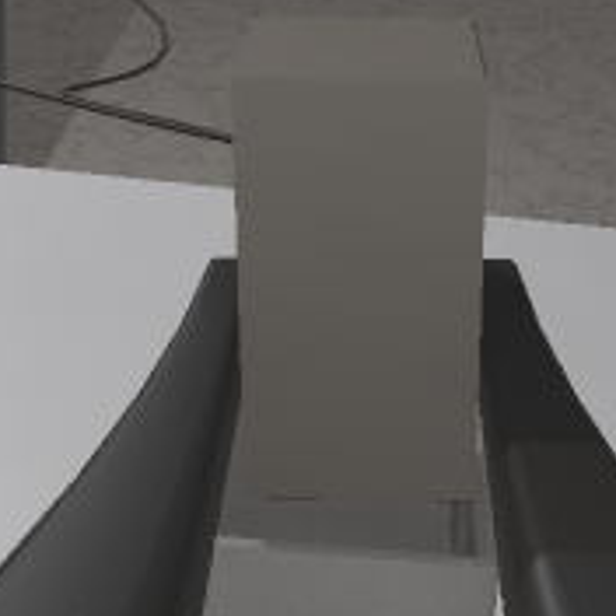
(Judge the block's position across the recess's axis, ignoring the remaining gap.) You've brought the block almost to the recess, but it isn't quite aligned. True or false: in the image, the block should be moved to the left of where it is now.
True
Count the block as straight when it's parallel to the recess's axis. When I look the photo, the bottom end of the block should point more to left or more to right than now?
left
